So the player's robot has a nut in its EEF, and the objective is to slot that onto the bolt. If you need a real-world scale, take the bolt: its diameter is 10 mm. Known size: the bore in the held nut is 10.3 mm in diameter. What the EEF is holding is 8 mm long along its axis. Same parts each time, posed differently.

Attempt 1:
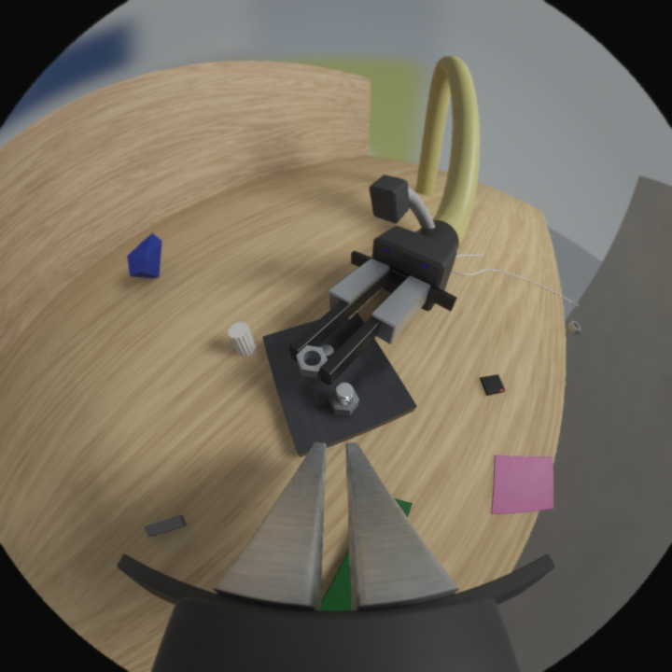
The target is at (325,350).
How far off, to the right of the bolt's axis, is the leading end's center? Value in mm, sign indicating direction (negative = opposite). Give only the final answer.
-9.7

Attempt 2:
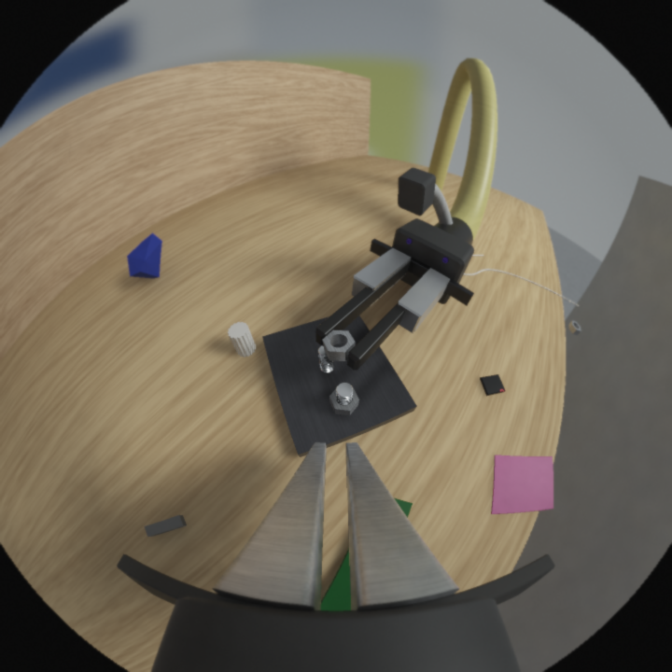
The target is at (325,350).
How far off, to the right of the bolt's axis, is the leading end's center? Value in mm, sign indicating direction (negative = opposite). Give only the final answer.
+8.3

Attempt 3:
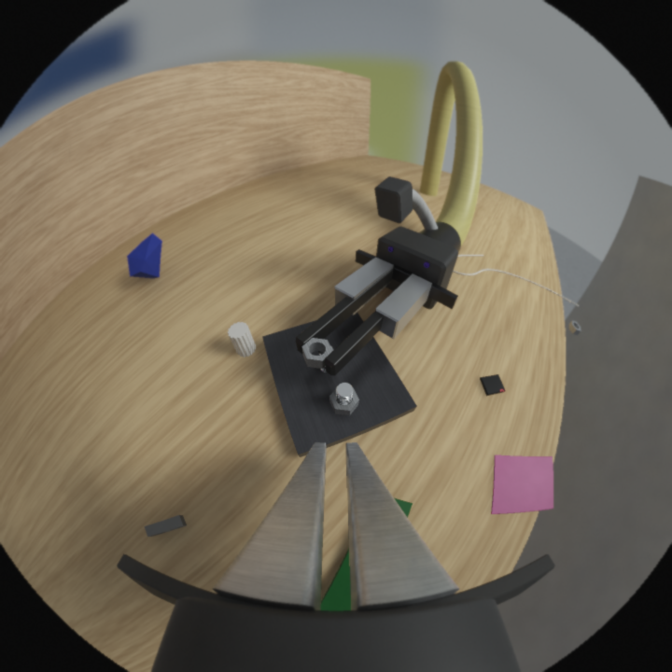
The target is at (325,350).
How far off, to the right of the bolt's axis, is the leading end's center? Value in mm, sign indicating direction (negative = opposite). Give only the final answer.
-5.7

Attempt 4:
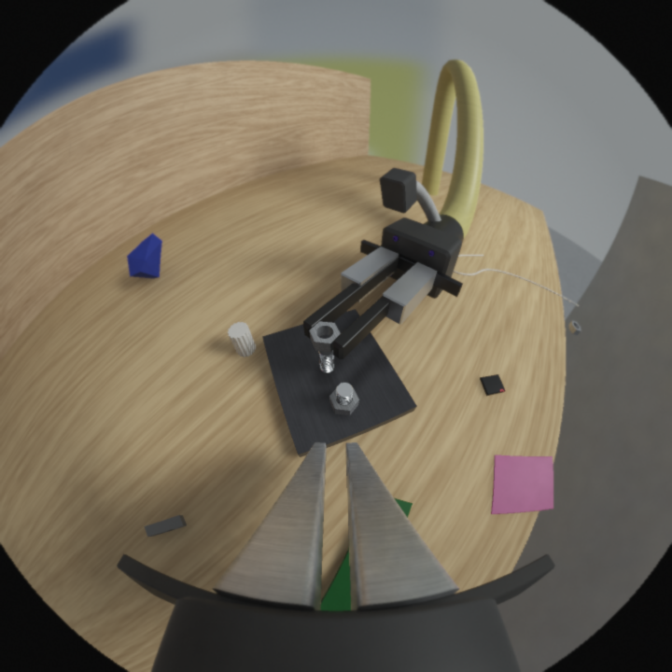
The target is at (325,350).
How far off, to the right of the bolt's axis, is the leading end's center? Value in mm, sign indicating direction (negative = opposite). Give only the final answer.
0.0

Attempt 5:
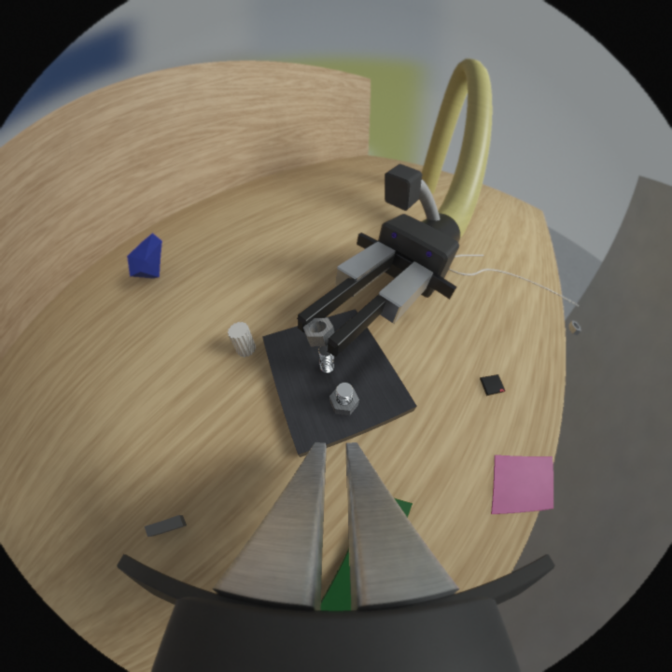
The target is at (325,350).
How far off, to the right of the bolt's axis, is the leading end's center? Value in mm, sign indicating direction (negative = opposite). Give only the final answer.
-2.6

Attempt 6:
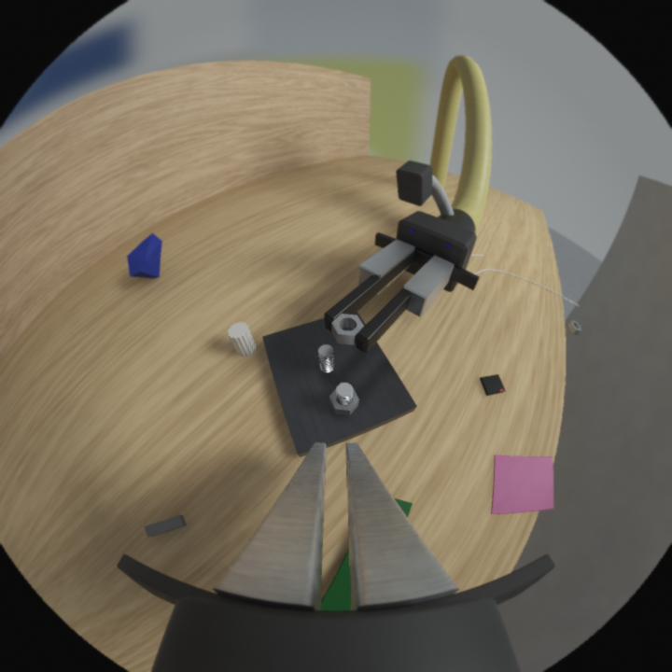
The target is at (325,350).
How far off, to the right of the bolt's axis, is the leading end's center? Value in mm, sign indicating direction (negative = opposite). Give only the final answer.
+13.3
